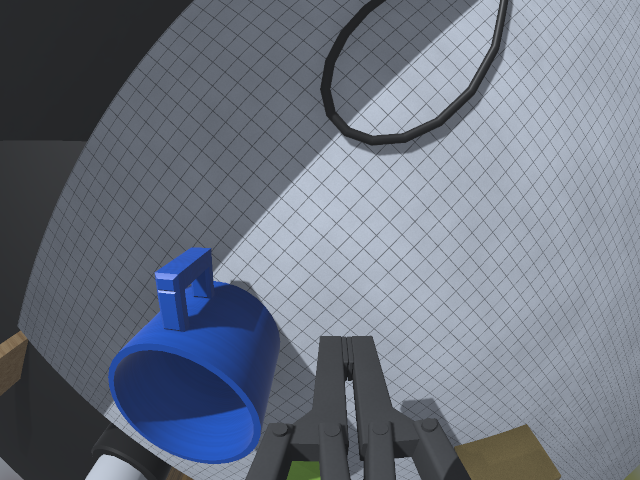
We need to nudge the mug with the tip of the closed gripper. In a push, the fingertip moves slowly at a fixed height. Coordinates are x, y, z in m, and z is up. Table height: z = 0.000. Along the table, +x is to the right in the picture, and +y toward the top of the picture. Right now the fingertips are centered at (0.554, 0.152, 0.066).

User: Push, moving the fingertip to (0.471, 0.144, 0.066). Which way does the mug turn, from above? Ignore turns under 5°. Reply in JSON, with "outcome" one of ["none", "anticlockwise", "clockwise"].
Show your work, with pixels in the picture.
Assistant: The push goes from (345, 346) to (167, 349).
In the picture, it goes mostly left.
The center of mass is at (205, 355). Projected to the push's height, it's at (184, 390).
The push's line passes above the center of mass.
Pushing left, above the center of mass, turns it counterclockwise.
Answer: {"outcome": "anticlockwise"}
